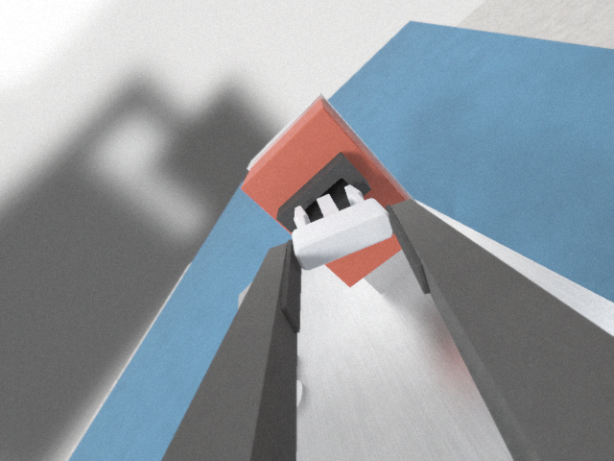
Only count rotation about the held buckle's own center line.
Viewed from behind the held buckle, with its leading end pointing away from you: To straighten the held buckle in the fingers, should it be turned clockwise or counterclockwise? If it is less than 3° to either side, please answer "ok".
ok

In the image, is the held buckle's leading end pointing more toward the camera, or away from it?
away
